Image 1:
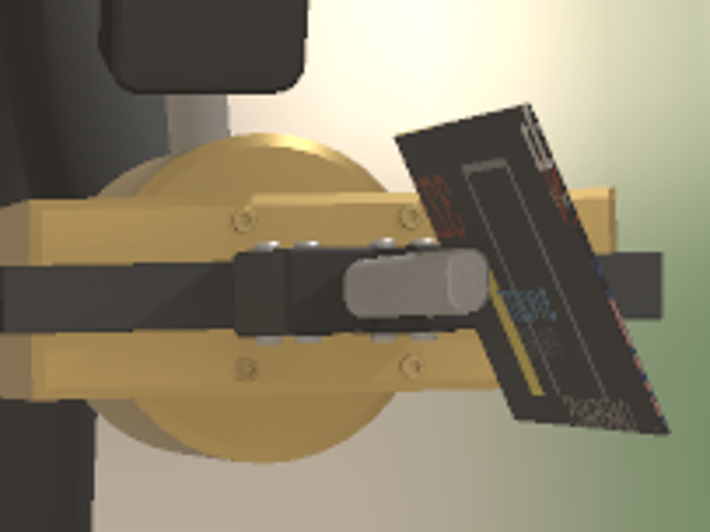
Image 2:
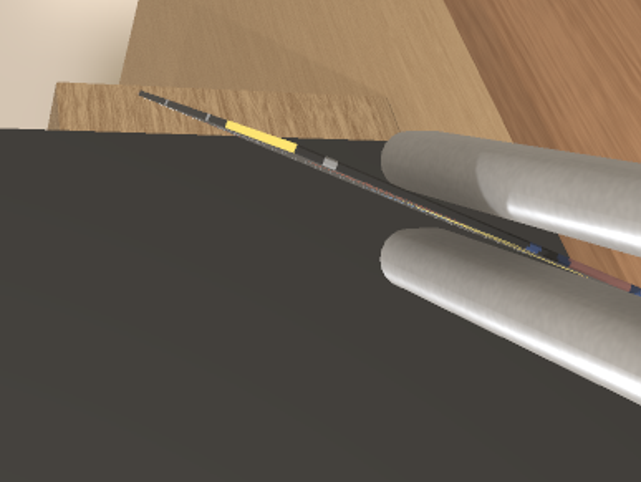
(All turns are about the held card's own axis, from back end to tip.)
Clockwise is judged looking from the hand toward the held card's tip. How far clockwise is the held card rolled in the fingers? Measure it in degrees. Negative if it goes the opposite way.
23

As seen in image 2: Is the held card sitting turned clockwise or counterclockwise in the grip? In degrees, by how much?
Clockwise, 23 degrees

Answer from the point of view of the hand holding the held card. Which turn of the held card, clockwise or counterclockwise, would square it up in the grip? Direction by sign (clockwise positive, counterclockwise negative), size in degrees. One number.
-23
